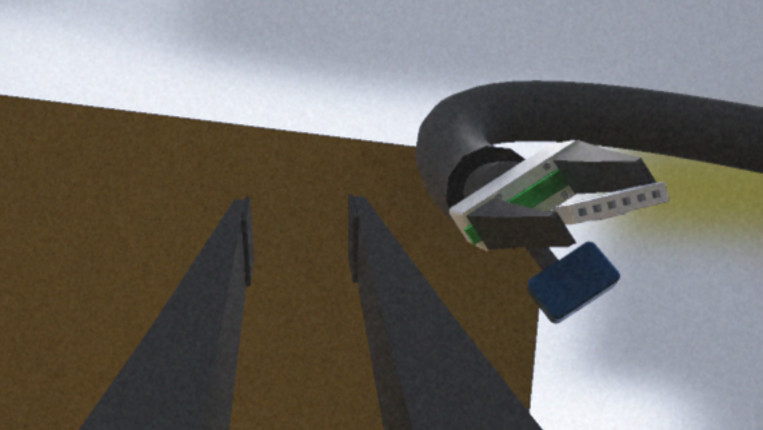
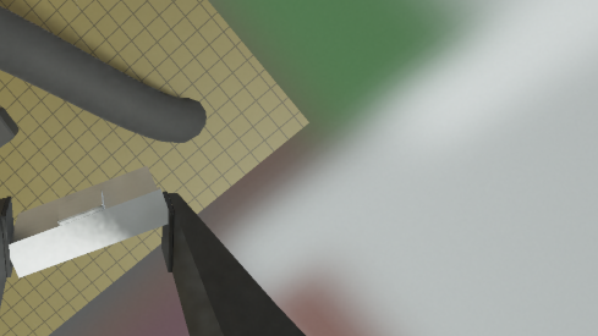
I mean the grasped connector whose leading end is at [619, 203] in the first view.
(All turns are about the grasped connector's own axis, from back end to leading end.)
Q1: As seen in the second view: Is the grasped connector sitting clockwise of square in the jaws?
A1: no

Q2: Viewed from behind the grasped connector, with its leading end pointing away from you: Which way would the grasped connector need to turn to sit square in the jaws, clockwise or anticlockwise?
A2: clockwise

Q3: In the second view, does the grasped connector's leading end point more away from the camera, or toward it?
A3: away
